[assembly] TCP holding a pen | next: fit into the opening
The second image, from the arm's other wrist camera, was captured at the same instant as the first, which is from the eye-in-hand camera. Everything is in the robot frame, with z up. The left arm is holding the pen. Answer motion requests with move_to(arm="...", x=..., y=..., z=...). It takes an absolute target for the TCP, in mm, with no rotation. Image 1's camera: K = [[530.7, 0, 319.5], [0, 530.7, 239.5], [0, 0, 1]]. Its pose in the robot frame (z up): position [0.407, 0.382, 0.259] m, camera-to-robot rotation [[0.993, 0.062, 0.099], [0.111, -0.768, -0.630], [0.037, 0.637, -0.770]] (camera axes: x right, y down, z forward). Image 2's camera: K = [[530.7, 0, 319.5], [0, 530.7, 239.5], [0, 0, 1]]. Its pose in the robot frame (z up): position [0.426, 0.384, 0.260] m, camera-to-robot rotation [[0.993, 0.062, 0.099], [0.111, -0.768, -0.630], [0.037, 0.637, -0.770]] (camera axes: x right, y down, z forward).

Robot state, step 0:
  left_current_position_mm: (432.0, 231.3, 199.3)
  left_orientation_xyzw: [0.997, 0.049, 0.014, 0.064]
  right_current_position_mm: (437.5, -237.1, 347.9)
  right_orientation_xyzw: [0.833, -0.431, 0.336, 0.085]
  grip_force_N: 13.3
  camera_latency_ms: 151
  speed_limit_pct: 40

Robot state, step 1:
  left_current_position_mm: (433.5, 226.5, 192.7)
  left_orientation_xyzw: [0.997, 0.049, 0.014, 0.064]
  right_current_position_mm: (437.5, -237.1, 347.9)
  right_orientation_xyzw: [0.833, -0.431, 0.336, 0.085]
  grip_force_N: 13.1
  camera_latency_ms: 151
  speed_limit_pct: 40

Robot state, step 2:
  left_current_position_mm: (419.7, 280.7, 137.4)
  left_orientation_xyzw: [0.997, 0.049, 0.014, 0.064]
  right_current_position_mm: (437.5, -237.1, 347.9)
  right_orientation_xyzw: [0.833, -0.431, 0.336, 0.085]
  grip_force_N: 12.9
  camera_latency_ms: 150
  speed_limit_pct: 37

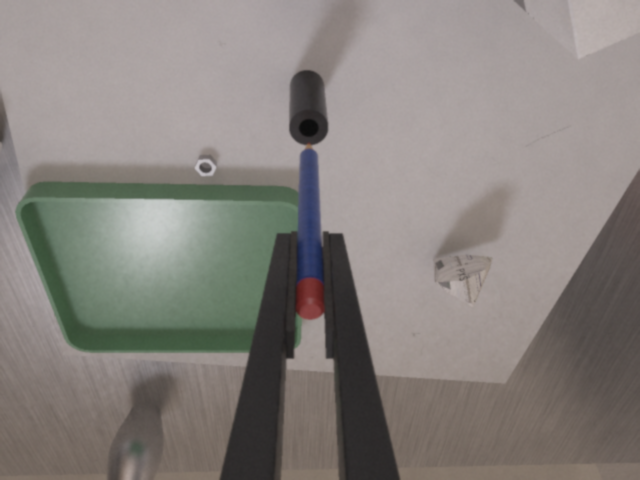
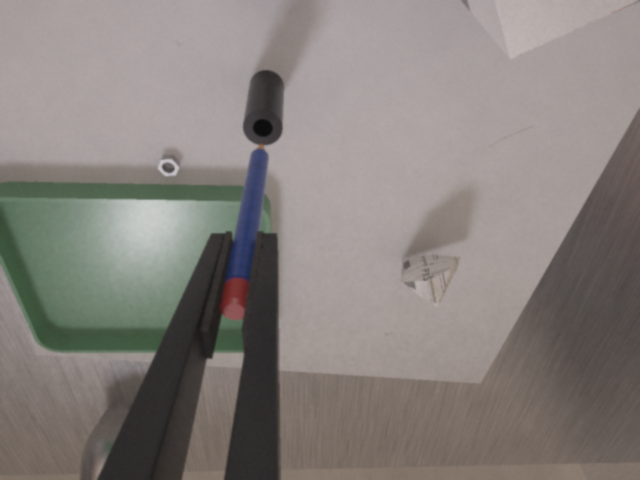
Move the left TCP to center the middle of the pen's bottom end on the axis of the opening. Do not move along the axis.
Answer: move_to(arm="left", x=419.6, y=283.3, z=137.4)
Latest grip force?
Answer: 12.9 N
